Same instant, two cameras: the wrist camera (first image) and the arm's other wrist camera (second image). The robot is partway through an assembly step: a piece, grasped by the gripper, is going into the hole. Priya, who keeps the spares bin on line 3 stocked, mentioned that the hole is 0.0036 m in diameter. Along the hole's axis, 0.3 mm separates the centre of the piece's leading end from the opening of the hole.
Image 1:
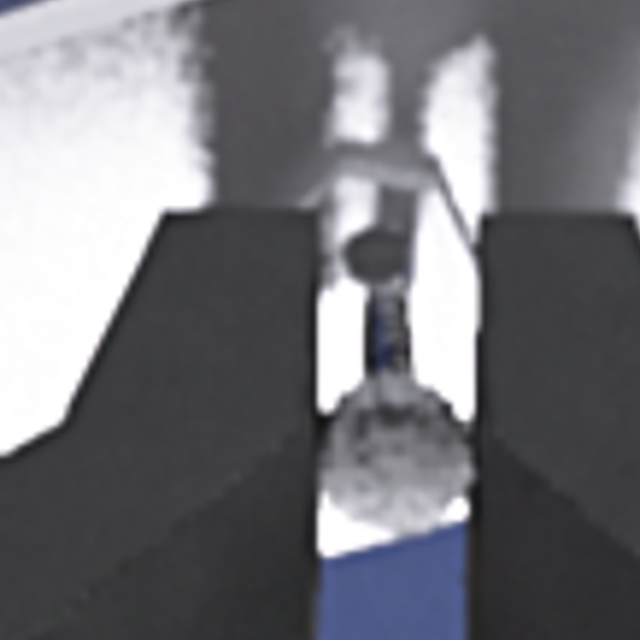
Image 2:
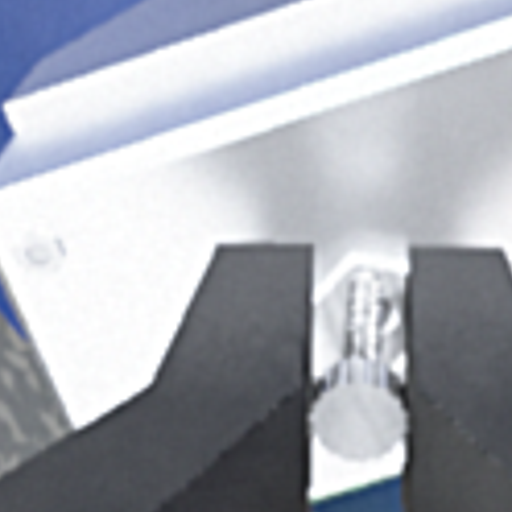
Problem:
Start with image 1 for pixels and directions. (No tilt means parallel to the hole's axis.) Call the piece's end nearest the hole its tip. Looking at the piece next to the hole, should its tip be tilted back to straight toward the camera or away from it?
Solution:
Its tip should be tilted back toward the camera.

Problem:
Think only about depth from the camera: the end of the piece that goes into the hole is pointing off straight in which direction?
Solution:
Away from the camera

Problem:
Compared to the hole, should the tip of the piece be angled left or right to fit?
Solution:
Right.

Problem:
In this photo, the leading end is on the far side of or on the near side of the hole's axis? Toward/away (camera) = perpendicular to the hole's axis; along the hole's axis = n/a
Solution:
far side

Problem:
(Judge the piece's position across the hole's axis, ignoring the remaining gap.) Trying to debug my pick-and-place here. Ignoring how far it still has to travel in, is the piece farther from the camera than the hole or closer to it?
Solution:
Farther
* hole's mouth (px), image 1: (375, 259)
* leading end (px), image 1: (386, 308)
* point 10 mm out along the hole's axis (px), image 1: (371, 362)
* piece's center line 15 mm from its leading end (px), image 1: (392, 448)
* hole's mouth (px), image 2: (372, 314)
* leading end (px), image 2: (366, 286)
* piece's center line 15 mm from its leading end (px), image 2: (359, 404)
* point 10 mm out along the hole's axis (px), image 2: (373, 381)
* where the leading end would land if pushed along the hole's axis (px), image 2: (366, 284)
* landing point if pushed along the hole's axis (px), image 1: (386, 305)

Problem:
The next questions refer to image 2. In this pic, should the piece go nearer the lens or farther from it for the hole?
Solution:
Farther
